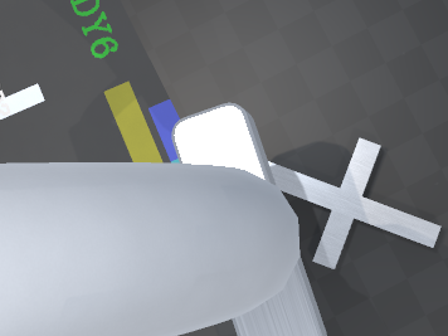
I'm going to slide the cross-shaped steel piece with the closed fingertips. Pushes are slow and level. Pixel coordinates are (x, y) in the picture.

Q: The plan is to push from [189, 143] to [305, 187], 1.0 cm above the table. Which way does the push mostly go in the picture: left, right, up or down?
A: right

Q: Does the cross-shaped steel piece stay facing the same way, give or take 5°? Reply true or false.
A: true
